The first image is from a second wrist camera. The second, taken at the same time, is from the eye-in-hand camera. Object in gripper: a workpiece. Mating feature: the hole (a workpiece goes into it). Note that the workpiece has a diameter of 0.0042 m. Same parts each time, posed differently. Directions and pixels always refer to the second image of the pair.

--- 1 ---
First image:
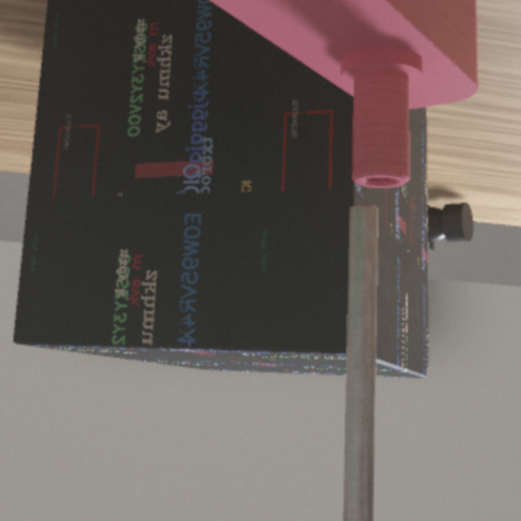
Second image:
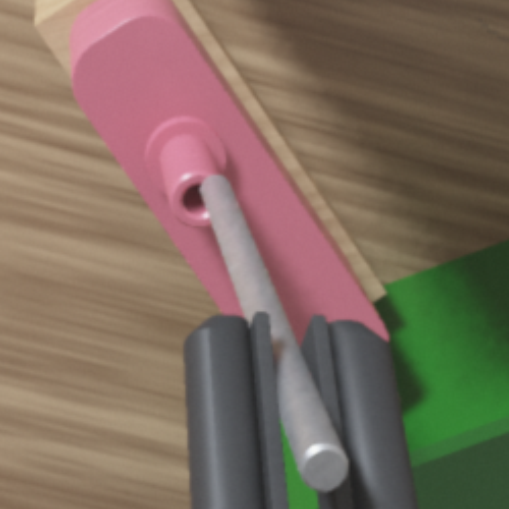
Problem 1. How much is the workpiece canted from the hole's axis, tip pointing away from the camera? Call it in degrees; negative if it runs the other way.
1

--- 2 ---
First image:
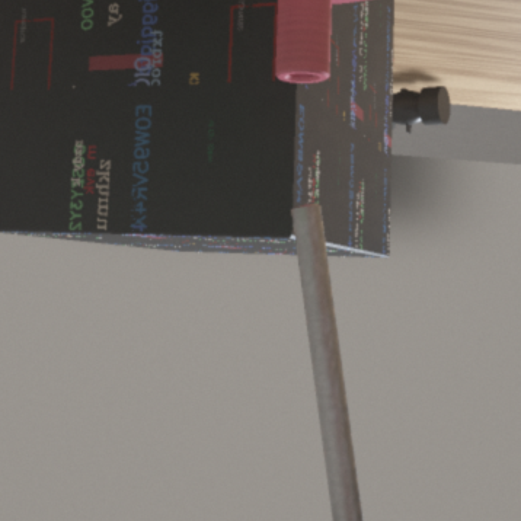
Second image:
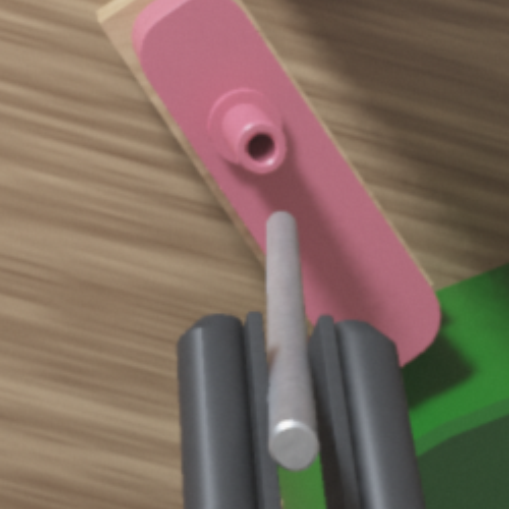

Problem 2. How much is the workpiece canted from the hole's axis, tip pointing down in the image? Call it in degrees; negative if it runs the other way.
0

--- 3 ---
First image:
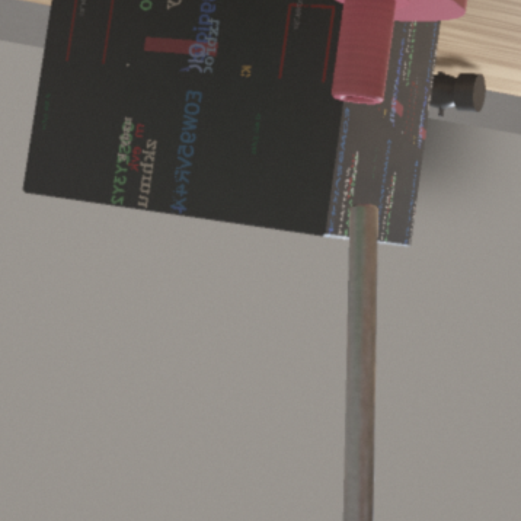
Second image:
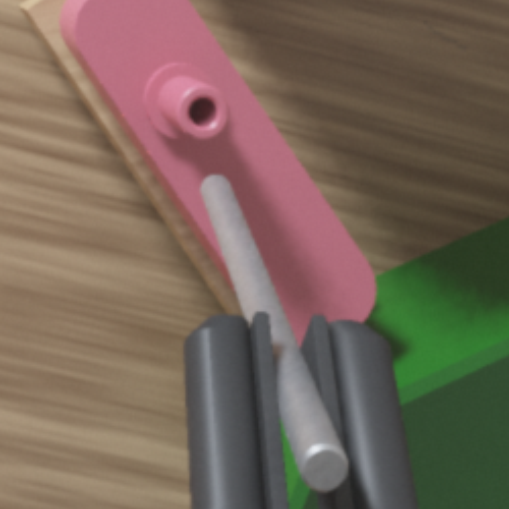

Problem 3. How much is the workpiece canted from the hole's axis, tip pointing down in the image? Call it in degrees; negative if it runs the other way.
-10

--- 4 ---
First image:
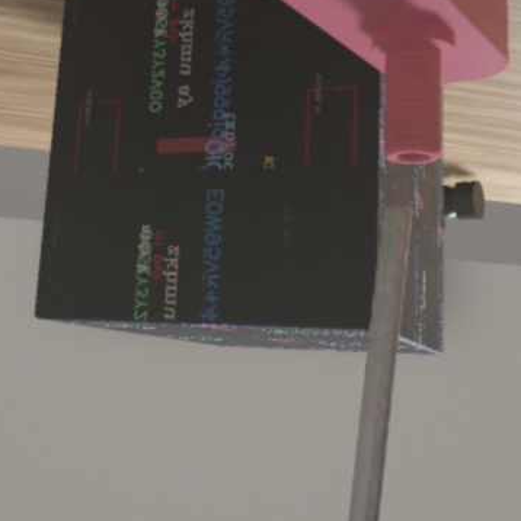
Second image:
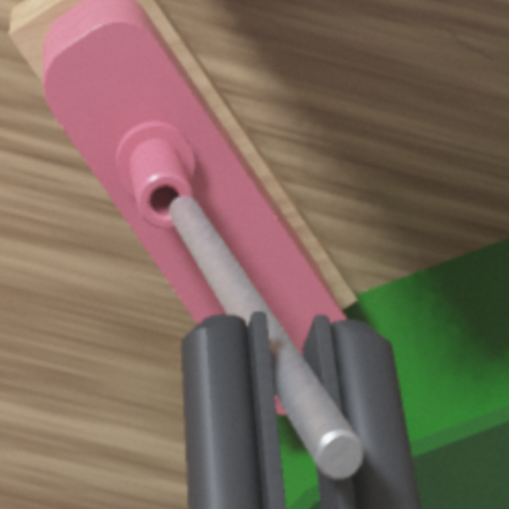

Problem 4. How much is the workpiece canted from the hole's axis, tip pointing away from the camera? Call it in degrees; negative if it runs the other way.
2

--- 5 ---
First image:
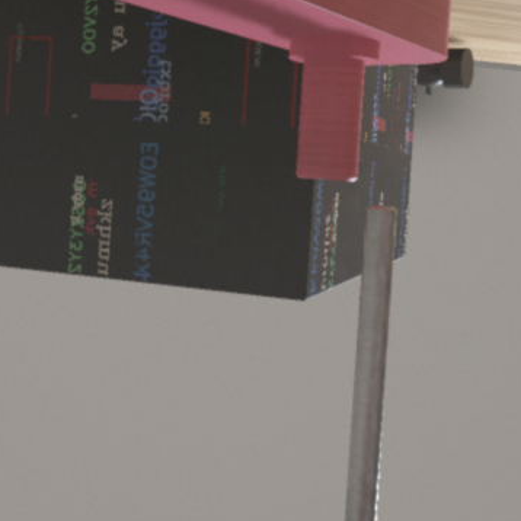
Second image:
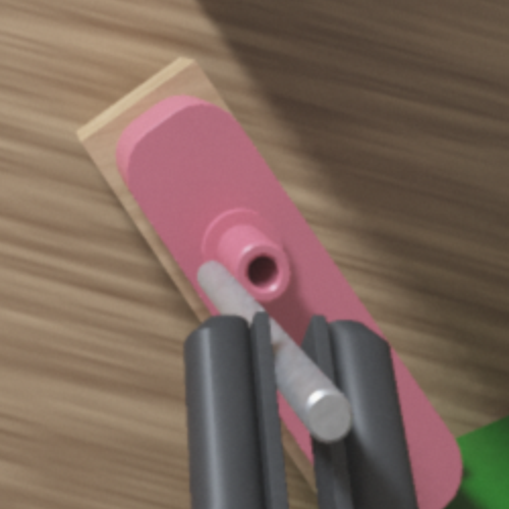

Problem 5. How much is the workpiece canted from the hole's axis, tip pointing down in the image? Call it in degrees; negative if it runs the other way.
1
